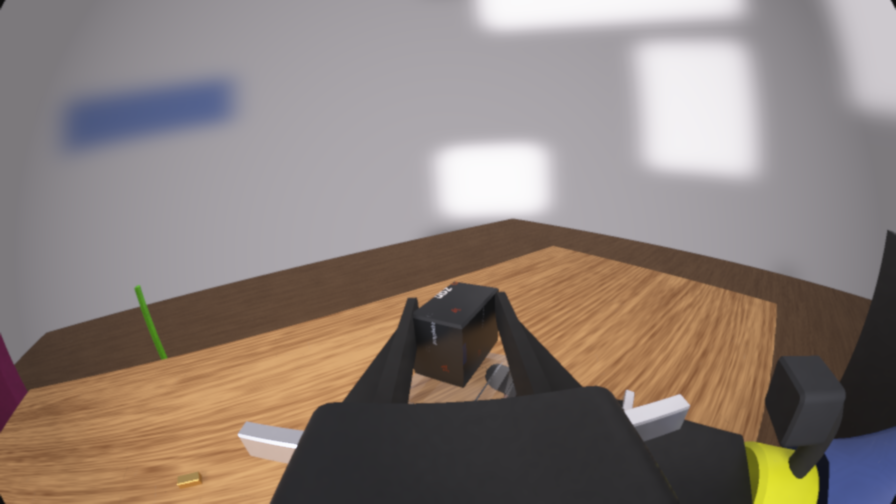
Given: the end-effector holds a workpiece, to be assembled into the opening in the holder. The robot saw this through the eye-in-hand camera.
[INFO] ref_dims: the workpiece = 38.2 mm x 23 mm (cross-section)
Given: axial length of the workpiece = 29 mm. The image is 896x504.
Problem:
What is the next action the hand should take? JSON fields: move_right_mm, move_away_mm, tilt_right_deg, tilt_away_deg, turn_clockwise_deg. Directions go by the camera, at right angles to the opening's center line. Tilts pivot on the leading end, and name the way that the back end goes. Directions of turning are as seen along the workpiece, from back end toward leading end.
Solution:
{"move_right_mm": -2.1, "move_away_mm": -2.3, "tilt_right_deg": -1, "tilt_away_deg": 2, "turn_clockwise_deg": 1}
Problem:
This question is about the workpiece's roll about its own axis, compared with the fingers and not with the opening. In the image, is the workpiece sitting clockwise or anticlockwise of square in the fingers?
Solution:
clockwise
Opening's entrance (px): (456, 380)
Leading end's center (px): (459, 358)
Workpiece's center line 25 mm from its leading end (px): (457, 309)
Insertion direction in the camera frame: [0.07, 0.96, 0.26]
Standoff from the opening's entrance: 10.9 mm
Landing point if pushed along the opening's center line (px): (460, 376)
